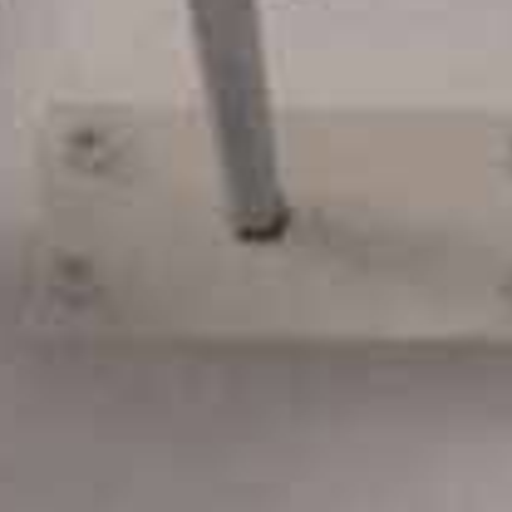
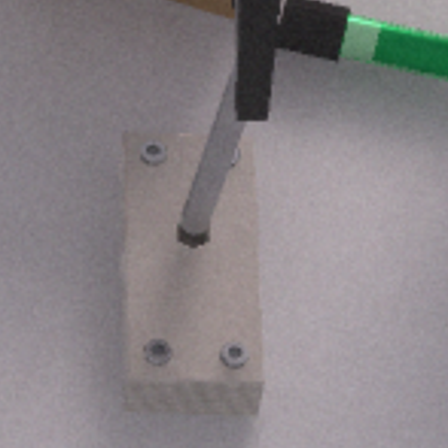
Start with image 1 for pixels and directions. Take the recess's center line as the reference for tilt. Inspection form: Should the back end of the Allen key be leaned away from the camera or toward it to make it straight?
The back end should be leaned 6° toward the camera.
